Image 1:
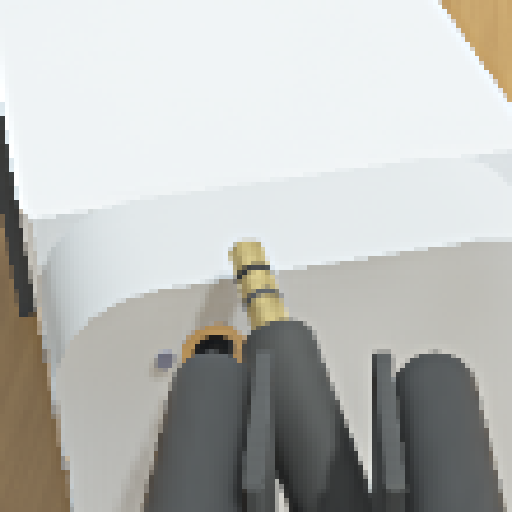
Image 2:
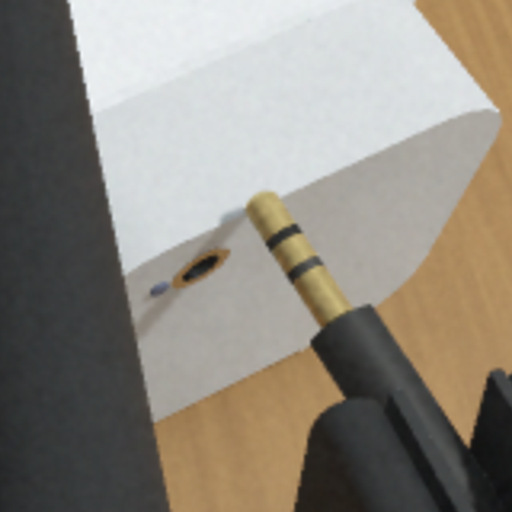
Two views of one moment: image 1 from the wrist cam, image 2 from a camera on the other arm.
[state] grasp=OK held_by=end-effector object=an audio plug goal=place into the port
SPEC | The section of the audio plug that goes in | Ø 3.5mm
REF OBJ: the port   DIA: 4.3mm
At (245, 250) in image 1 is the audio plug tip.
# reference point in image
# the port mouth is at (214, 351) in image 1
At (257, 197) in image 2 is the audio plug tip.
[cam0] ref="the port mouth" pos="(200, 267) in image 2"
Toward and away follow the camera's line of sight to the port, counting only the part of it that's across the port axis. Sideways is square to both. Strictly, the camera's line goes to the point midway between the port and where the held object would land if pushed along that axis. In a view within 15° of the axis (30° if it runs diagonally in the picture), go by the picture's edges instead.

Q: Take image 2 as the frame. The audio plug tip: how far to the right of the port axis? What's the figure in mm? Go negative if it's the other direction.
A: 8.3

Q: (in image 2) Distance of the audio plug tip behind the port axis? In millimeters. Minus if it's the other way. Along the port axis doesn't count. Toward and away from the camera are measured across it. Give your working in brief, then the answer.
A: Image 2: tip at (257, 197), port at (200, 267)
Image 1: tip at (245, 250), port at (214, 351)
Let g be the gap along the axis, d the offset away from image 2's camera, and s the offset to the right in image 2
s ≈ 8.3 mm
In image 2 it looks -2.5 mm out along the axis: 0.95 g + 0.3 d - 0.01 s = -2.5
In image 1 it looks -8.2 mm out along the axis: 0.64 g + 0.74 d - 0.21 s = -8.2
Solving: g = 0.3 mm, d = -9.0 mm
Final answer: -9.0
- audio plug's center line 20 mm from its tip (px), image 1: (294, 395)
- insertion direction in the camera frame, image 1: [-0.25, -0.63, 0.73]
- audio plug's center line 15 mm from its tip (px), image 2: (347, 334)
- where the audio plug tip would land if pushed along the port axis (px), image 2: (255, 195)
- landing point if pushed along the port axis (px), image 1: (244, 248)

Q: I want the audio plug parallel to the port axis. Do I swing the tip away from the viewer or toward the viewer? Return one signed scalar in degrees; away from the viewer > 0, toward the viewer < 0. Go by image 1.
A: 3
